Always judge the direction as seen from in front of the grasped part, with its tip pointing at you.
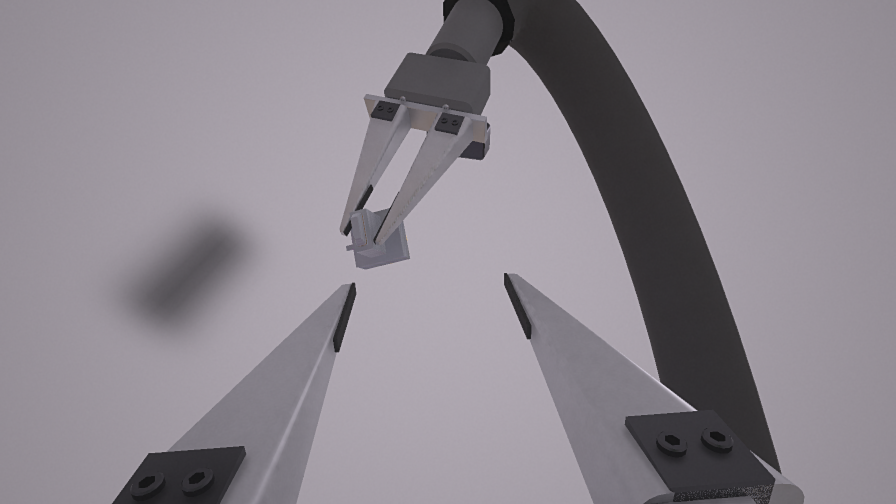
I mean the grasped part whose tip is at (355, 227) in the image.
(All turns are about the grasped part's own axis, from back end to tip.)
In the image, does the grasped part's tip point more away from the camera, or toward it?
Toward
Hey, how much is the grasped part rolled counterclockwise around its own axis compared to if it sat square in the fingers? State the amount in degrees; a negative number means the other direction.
28
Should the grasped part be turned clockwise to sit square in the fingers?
Yes
